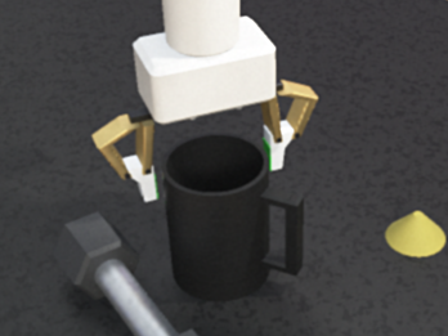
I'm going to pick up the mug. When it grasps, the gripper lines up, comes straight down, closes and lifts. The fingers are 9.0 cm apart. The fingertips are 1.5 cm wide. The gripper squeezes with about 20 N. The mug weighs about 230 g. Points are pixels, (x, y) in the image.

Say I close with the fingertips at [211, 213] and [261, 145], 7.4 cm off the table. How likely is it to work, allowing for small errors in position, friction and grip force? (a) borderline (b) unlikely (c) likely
b
